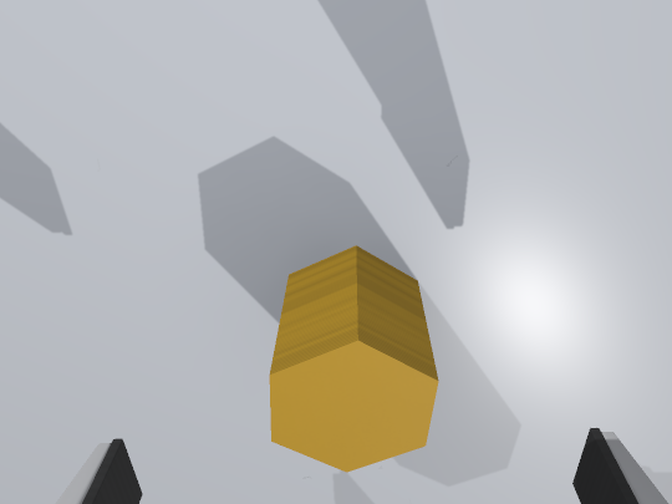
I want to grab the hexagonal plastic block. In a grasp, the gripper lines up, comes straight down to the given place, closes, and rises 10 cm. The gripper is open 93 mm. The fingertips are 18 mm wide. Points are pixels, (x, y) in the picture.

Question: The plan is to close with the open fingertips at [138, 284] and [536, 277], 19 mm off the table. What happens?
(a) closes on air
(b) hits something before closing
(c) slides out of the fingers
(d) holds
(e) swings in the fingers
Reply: c
